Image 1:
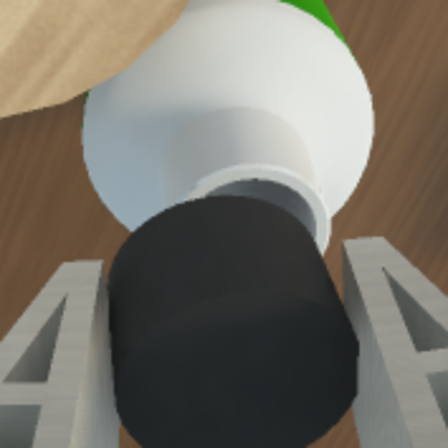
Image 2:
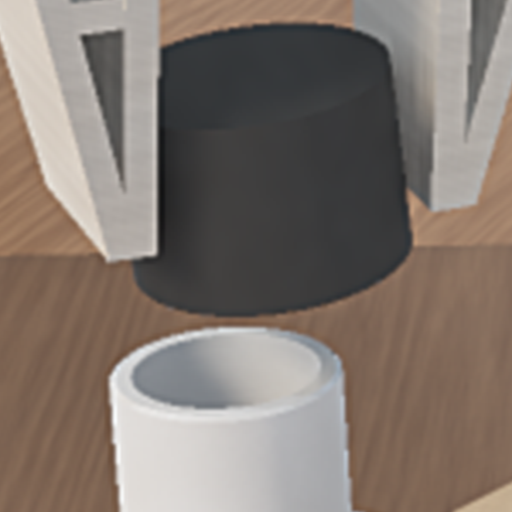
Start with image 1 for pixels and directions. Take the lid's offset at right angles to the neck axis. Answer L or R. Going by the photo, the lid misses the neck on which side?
L
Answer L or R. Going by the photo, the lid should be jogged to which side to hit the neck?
R
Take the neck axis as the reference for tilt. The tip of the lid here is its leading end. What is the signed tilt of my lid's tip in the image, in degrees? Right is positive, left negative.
-4°
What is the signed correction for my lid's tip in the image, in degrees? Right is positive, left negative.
4°
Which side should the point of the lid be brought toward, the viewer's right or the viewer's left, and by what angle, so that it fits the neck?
The viewer's right, 4°
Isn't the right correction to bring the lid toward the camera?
No
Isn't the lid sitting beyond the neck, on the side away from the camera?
No
